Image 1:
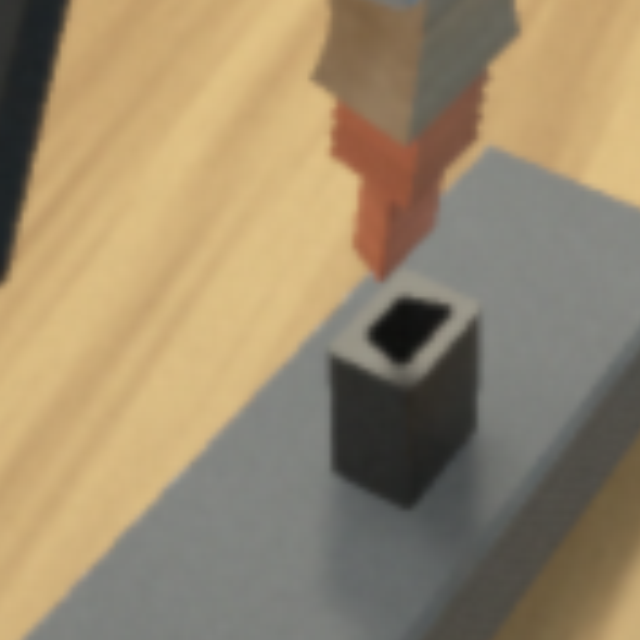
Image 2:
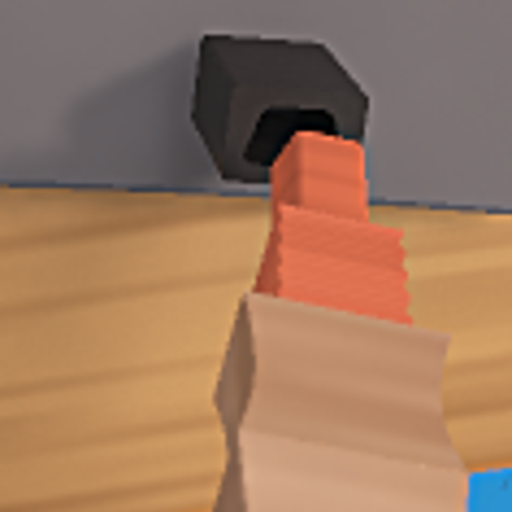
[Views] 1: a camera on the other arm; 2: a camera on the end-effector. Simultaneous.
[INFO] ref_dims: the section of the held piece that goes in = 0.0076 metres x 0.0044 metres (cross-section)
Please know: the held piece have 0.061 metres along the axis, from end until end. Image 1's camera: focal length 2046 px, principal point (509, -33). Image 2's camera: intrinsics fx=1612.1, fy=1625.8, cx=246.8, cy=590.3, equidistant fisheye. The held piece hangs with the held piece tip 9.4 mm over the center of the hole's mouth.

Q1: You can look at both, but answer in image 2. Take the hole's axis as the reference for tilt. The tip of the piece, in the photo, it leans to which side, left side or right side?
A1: right
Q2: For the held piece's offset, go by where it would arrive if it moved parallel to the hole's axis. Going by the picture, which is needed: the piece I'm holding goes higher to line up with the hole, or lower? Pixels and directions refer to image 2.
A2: lower
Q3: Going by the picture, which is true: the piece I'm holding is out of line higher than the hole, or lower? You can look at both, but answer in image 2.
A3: higher
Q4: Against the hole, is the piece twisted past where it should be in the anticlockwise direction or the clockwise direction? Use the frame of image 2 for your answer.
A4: clockwise
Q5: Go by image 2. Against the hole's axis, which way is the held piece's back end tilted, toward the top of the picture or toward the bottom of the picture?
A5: down
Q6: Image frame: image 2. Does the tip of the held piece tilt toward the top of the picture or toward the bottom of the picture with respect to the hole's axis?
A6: up
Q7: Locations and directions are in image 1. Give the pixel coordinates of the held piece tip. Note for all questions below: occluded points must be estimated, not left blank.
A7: (389, 241)
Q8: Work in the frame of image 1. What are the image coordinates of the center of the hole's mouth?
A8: (405, 326)
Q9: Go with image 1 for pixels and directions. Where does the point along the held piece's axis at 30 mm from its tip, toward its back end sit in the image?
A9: (420, 28)
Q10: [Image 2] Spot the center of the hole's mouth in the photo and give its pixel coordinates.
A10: (295, 137)
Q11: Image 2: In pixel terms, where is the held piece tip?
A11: (323, 157)
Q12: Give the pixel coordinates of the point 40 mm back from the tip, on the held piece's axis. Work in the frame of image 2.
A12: (334, 504)
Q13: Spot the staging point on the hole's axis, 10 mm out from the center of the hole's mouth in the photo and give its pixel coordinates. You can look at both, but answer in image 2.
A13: (322, 179)
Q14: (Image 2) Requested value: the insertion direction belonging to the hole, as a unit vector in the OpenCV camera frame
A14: [-0.19, -0.57, 0.80]
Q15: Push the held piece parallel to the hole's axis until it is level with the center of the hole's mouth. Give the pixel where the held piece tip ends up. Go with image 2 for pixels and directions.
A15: (297, 120)
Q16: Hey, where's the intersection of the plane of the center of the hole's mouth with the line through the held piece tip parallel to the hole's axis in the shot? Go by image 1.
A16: (390, 319)
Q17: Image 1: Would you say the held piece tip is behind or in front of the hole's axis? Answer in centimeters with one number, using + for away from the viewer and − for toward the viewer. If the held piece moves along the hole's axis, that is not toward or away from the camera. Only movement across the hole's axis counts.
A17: +0.08
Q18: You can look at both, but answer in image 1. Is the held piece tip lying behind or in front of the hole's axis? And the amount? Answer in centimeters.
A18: behind, 0.08 cm
